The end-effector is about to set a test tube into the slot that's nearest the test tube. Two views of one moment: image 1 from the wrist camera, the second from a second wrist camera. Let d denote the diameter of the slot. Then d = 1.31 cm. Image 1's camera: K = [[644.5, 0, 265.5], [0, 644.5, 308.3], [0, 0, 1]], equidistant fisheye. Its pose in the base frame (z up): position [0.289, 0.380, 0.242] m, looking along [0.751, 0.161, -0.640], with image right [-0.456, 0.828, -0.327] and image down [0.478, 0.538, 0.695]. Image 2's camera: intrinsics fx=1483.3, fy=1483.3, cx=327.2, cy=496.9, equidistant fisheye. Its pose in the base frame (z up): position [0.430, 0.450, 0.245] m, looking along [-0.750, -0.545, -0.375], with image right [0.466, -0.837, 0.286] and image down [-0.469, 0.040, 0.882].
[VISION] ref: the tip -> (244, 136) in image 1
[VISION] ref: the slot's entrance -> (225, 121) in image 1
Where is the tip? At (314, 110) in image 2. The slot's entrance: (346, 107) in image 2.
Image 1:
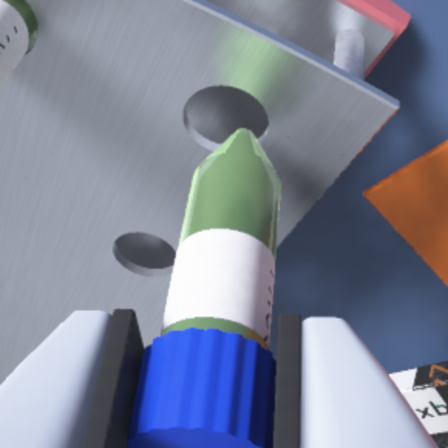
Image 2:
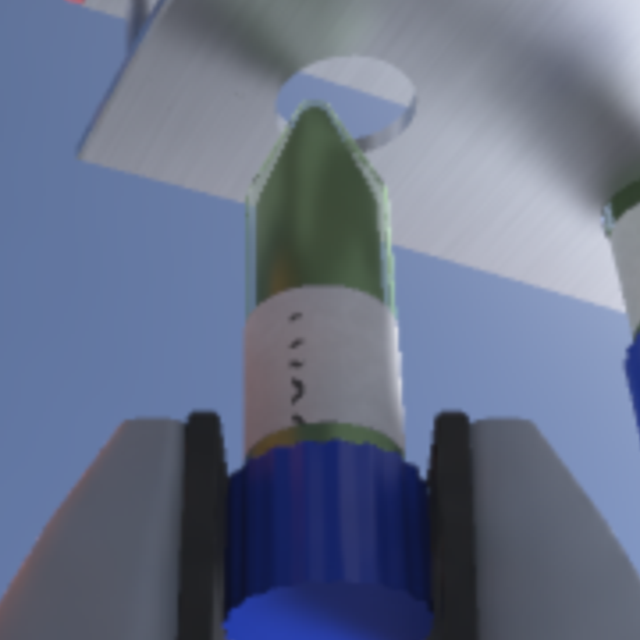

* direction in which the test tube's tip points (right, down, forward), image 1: [0.07, -0.81, 0.59]
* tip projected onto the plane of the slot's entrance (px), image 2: (312, 98)
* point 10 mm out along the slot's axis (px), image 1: (213, 164)
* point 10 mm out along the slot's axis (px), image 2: (356, 188)
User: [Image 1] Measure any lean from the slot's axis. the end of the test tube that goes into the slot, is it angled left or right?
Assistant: left
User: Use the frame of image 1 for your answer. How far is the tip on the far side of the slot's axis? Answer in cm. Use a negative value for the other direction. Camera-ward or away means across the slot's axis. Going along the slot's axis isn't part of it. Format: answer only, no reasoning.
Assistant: 0.07
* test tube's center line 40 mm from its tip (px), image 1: (210, 370)
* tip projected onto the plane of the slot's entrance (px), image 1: (245, 129)
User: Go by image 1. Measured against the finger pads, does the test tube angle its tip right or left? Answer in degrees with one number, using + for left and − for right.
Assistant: -1.5
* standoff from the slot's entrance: 0.16 cm
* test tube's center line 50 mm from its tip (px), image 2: (329, 621)
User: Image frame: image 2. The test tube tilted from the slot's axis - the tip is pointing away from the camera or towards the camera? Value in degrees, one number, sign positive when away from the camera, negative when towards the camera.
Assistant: 0.4
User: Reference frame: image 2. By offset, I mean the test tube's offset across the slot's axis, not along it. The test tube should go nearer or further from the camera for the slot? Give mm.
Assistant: Further, 1.7 mm.
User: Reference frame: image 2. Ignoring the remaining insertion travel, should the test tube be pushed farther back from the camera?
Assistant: Yes.
